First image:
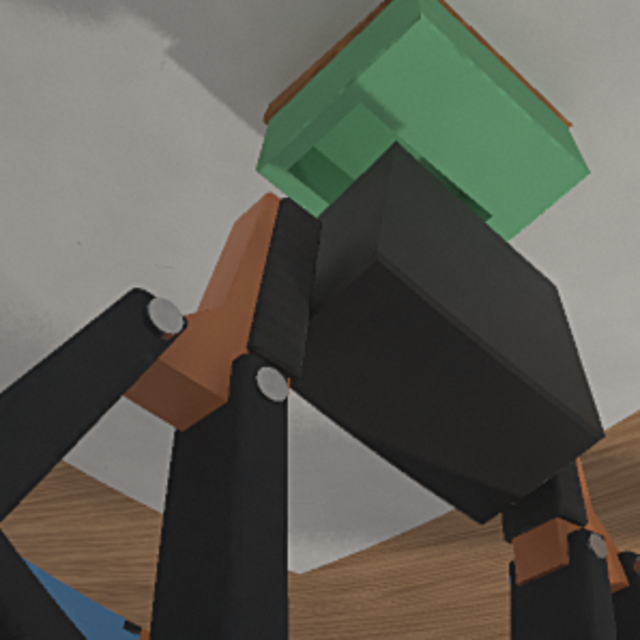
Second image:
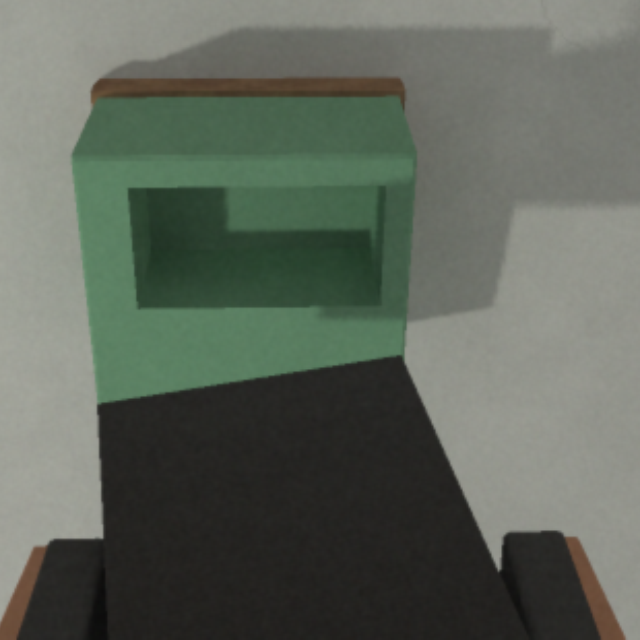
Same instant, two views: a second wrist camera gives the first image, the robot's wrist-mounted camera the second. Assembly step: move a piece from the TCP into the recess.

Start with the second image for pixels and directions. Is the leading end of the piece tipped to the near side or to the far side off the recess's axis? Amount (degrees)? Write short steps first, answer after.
If it were straight, the piece would be seen about 42° from end-on
It's seen about 48° from end-on
Its rear end leans 48 - 42 = 6° to the far side, so its leading end points to the near side
=> near side, 6°
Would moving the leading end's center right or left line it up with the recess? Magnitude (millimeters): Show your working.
Leading end at x=255, y=434, recess at x=258, y=249
Gap along the axis ≈ 37.7 mm
Pushed straight in, it lands at x=258, y=299
Its miss has a component of 1.8 px right
Scale that way ≈ 5.18 px/mm
Offset = 1.8 / 5.18 = 0.3 mm
=> left, 0.3 mm
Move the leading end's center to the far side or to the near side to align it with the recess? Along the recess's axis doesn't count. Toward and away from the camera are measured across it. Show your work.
The second image: leading end at x=255, y=434, recess at x=258, y=249
The first image: leading end at x=434, y=256, recess at x=392, y=194
Let g be the gap along the axis, d the offset away from the second image's camera, and s the offset to the right in the second image
s ≈ 0.3 mm
In the second image it looks 29.3 mm out along the axis: 0.52 g + 0.86 d = 29.3
In the first image it looks 13.3 mm out along the axis: 0.53 g - 0.56 d - 0.63 s = 13.3
Solving: g = 37.5 mm, d = 11.4 mm
=> near side
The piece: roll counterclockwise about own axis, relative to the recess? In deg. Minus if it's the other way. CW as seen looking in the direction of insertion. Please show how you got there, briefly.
Across its leading end, its midline runs from x=110, y=459 to x=391, y=411
Matched to the recess, that would run from x=110, y=457 to x=391, y=412
So it's rolled about 1° counterclockwise
=> 1
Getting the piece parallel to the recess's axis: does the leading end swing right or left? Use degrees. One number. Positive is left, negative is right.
-11
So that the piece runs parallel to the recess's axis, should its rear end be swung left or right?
left
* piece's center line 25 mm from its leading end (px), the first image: x=434, y=313
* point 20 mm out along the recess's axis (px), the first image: x=393, y=239
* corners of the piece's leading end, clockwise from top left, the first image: x=315, y=223, x=396, y=144, x=550, y=284, x=469, y=354
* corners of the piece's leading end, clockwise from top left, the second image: x=102, y=402, x=395, y=355, x=387, y=462, x=118, y=511
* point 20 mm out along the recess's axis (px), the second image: x=256, y=310
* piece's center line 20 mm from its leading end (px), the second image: x=280, y=541
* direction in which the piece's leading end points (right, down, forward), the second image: [-0.23, -0.50, 0.84]
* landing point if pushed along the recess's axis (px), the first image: x=424, y=167
